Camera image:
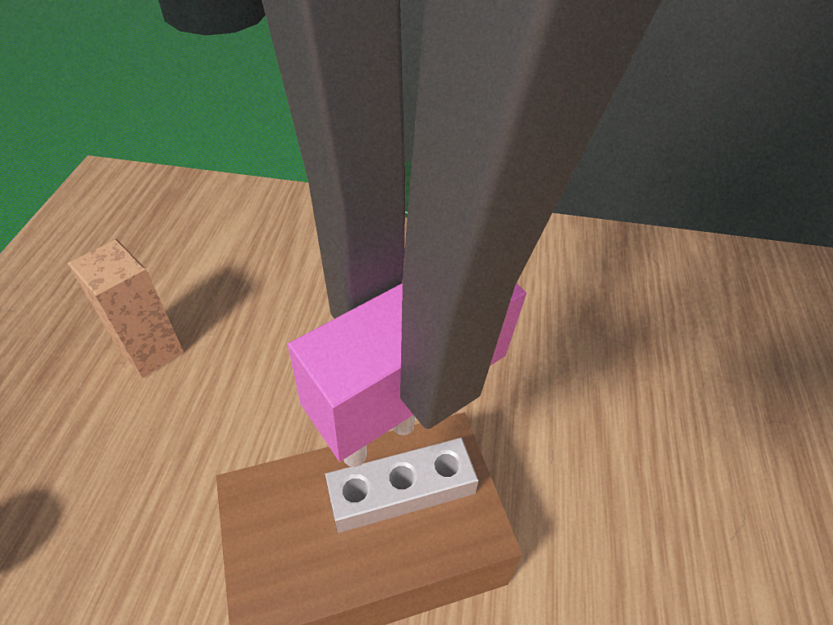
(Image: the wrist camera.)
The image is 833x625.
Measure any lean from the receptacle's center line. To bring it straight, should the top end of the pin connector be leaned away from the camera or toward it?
Lean it 4 degrees away from the camera.
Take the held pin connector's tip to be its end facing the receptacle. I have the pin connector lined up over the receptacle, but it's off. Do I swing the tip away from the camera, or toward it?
Toward the camera.
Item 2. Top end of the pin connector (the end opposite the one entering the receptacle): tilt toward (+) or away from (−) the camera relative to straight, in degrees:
4°
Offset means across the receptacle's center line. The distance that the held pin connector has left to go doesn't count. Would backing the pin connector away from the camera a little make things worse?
No
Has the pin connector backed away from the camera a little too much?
No
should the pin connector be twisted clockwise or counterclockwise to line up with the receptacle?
clockwise
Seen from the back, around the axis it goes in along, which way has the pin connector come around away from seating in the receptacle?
Counterclockwise
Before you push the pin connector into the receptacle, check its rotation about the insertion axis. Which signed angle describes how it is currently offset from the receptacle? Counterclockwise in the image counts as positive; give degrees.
+19°
